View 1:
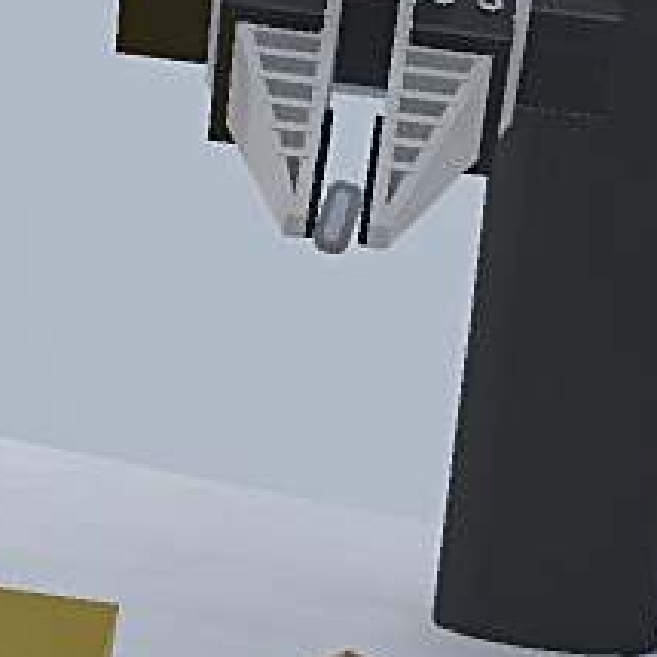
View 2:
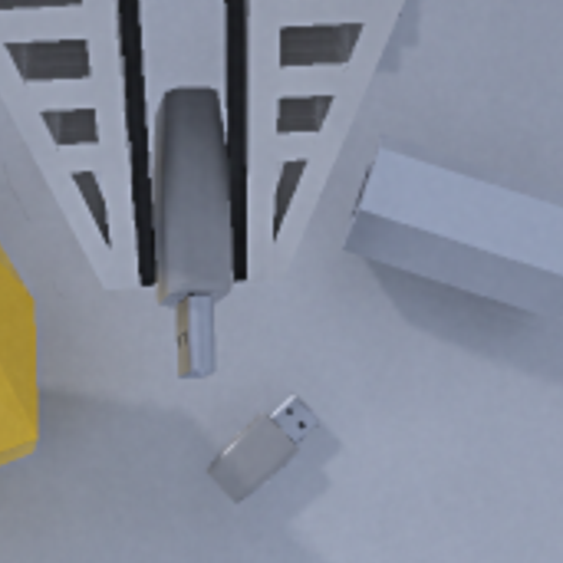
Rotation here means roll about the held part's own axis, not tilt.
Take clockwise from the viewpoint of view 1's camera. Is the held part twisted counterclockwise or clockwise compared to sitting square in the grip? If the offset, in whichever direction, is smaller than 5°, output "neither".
Clockwise

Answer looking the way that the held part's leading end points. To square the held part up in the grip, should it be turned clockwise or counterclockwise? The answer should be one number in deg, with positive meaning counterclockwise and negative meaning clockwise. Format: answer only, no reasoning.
-10

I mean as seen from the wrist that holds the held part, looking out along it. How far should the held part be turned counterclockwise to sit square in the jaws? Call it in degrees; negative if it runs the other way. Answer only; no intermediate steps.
-10
